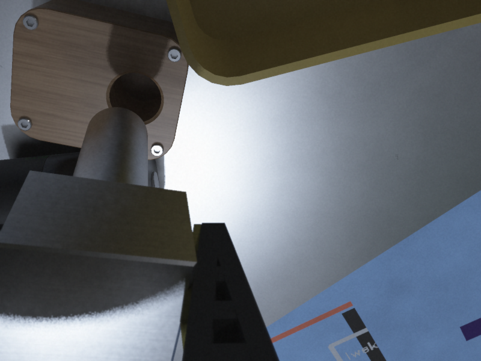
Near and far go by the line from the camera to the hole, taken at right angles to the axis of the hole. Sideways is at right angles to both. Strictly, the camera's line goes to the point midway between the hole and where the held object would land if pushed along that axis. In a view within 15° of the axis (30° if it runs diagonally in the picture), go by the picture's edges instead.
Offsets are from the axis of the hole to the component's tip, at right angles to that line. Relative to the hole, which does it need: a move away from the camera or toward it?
toward

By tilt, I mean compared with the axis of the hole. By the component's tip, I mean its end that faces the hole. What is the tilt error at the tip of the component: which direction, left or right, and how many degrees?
Left, 5.6°

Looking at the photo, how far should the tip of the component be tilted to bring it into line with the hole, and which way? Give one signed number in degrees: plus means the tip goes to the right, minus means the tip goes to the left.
5.6°
